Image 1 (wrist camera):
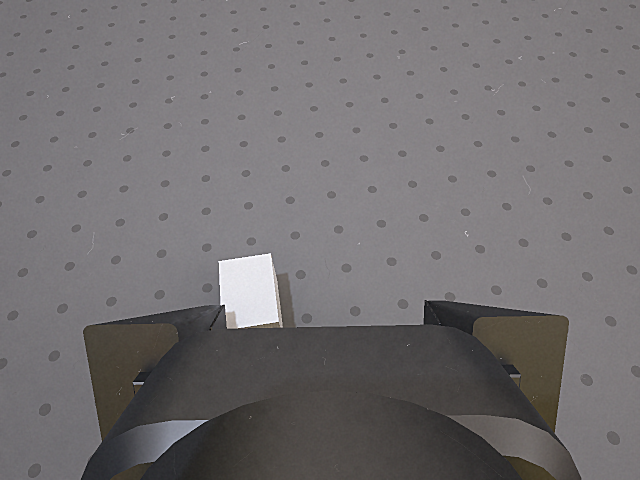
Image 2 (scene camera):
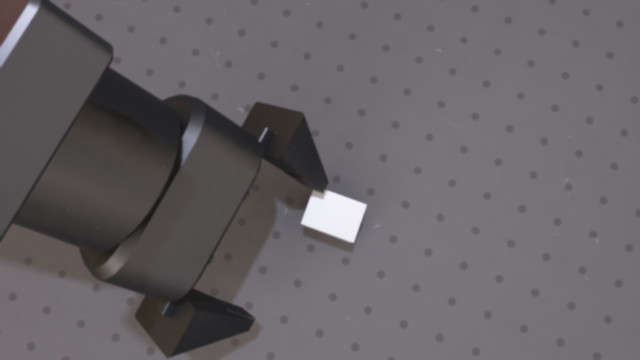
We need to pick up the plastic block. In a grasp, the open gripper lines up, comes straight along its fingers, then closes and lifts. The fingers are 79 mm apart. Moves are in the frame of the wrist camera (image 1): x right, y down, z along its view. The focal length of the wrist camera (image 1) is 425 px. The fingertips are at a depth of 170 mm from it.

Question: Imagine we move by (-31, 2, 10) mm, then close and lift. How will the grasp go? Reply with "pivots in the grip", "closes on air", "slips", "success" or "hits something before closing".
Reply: success

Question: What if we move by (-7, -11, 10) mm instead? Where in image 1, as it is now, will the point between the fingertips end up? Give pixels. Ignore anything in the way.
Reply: (307, 289)

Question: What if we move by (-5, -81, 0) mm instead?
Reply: (312, 117)

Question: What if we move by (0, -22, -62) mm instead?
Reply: (327, 277)

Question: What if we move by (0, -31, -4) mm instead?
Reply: (324, 242)

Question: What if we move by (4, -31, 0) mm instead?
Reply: (335, 242)

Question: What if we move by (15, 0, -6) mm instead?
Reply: (364, 323)
